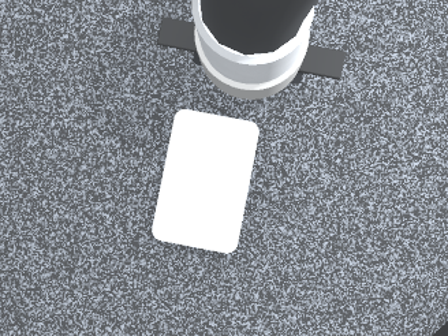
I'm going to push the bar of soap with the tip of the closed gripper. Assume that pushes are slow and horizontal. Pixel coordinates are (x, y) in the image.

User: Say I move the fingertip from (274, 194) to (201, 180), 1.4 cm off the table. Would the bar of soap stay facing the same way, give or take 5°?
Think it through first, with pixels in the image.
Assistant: In the image, it goes mostly left.
The center of mass is at (206, 181).
The push's line passes through the center of mass.
Pushing left, through the center of mass, slides it with almost no turn.
Answer: Yes
